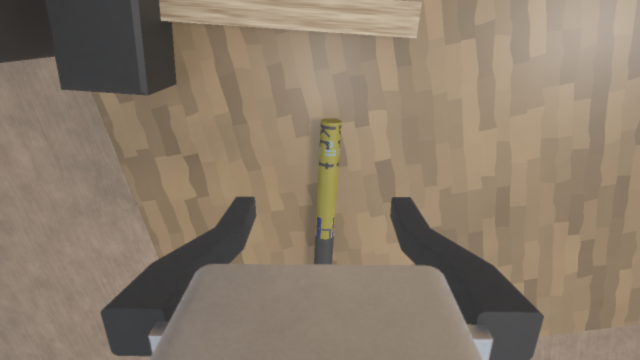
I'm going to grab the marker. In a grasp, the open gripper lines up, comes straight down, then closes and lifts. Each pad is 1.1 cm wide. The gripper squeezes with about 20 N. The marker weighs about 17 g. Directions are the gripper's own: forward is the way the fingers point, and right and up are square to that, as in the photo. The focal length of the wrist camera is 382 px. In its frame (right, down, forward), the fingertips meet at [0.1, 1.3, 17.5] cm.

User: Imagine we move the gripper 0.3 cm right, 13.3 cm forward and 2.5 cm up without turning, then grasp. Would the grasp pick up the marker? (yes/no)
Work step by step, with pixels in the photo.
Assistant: Open fingertips: [287, 99] and [369, 99]
Their height above the table: 0.5 cm
Way in: clear.
Between the pads: nothing. They close 1.0 cm to the side of it.
Answer: no
